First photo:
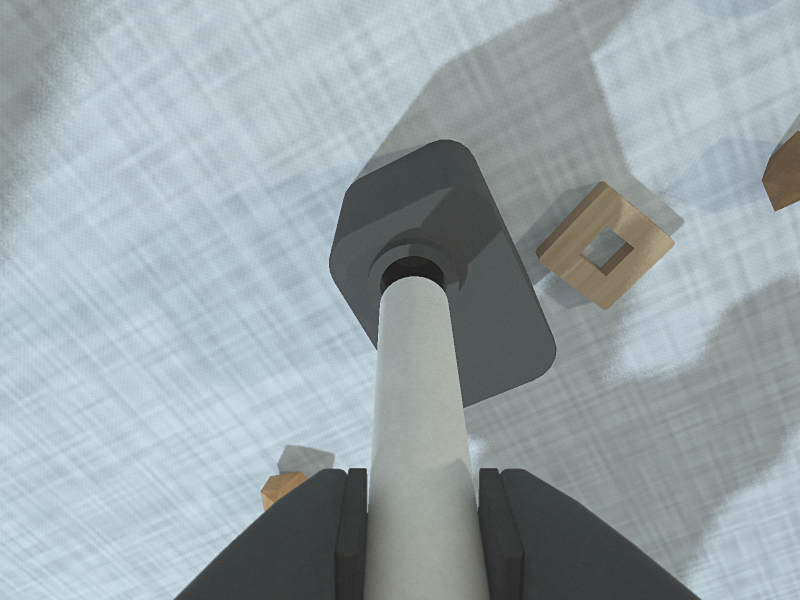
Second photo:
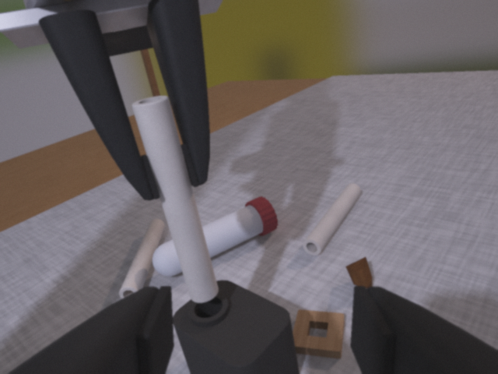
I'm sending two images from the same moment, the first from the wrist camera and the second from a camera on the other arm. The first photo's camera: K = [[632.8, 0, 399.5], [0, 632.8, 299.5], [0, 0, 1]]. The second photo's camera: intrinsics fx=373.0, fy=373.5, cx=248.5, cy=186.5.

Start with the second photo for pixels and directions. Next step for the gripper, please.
It's lined up and straight, so guide it straight in.
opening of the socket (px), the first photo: (413, 286)
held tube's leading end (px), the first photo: (414, 307)
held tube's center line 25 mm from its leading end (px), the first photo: (416, 374)
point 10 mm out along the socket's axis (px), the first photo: (414, 307)
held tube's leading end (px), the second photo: (204, 292)
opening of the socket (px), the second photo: (208, 307)
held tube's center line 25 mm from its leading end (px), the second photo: (192, 251)
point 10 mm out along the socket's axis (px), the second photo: (204, 292)
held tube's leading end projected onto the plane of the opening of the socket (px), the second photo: (208, 307)
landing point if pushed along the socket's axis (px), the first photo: (413, 286)
